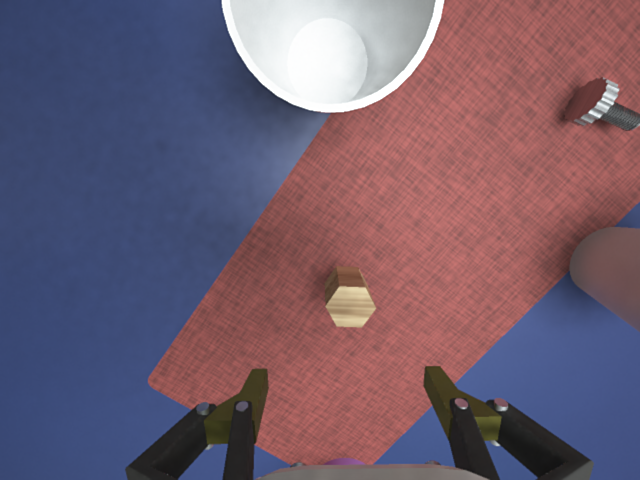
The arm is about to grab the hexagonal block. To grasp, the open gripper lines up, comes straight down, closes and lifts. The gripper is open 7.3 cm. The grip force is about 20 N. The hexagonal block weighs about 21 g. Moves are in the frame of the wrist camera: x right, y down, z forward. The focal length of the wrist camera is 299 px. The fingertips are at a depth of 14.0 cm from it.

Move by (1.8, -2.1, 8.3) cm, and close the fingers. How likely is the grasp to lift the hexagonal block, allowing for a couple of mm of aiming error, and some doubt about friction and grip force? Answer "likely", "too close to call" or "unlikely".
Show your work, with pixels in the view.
Open fingertips: (311, 298) and (409, 297)
Their height above the table: 3.0 cm
Way in: clear.
The fingers overlap it by 1.1 cm from their tips.
Width at the pads: 3.5 cm
Once gripped, the pads press on it head-on.
Weight: about 21 g
Center of mass: (348, 294), 0.2 cm horizontally from the middle of where it's gripped
The pads can hold that.
Answer: likely

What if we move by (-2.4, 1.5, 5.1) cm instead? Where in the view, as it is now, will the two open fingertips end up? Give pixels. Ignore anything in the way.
(243, 365) and (357, 363)

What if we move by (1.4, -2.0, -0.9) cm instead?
(296, 342) and (464, 340)
